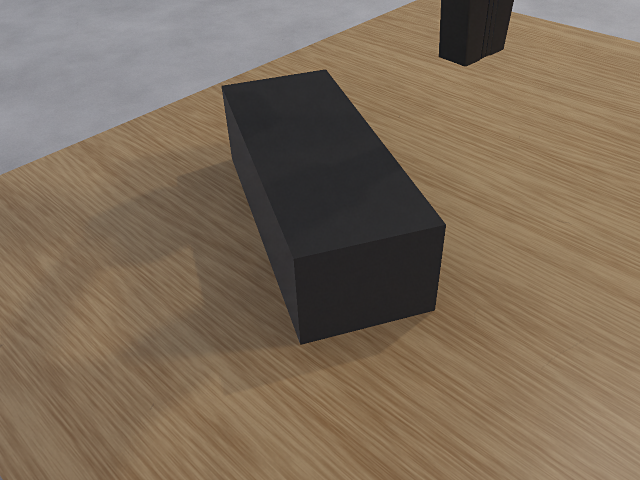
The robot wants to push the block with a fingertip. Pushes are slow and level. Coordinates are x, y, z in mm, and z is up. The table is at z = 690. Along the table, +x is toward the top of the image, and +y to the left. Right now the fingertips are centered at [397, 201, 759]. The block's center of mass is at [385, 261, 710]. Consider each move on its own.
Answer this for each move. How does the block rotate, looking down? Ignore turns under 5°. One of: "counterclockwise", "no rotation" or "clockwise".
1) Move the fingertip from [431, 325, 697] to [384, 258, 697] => clockwise
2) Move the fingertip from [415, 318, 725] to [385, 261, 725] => clockwise
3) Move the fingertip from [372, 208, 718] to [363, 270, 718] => clockwise
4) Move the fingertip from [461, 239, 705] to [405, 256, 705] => counterclockwise
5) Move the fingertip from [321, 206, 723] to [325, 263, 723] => clockwise
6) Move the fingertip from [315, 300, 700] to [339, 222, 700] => counterclockwise
